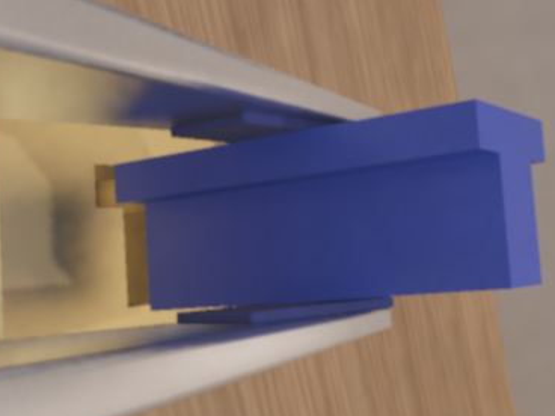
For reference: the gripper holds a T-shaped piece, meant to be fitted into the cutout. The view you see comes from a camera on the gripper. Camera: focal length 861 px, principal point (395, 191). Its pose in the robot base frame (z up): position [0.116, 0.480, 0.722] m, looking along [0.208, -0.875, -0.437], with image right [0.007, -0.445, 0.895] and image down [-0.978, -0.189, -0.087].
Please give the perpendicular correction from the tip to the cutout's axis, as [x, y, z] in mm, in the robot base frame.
[2.5, -7.6, 0.0]
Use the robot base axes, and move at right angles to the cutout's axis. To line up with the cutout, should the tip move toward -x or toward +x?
+x
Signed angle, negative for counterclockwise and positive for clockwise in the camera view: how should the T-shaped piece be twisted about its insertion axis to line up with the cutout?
-2°
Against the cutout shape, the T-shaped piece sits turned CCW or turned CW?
CW
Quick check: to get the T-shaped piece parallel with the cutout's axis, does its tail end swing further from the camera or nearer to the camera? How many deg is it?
Further, 3°
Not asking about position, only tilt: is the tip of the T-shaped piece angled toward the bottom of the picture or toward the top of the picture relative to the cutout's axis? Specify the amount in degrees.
Down, 2°
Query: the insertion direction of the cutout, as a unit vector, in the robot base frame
[0.00, 0.00, -1.00]
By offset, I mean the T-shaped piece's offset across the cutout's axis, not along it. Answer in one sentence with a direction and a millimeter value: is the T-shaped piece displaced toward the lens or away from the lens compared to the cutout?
It is displaced 7.9 mm toward the lens.
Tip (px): (171, 238)
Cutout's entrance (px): (149, 235)
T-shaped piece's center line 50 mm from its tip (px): (399, 211)
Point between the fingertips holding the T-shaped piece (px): (352, 221)
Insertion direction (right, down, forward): [-0.90, 0.09, 0.44]
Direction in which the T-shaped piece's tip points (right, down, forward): [-0.87, 0.11, 0.48]
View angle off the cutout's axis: 48°
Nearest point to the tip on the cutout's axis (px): (197, 231)
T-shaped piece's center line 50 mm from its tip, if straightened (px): (408, 219)
